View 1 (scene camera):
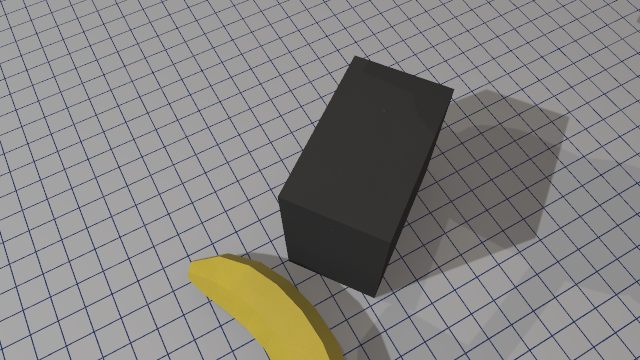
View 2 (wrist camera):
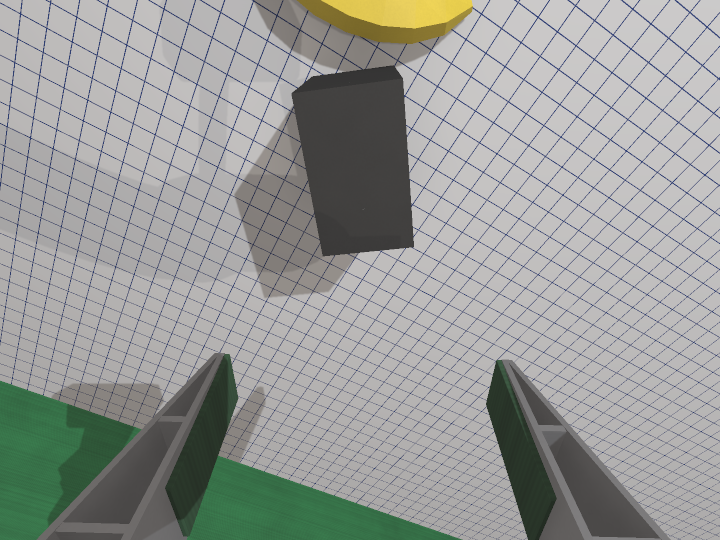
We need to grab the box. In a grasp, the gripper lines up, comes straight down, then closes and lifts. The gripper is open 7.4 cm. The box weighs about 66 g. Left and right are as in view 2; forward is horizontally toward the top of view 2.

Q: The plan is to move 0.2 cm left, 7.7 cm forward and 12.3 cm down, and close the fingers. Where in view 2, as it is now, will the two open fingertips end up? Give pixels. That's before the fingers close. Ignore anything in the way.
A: [280, 53] and [444, 56]

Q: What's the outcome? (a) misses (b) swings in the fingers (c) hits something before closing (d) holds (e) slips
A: e
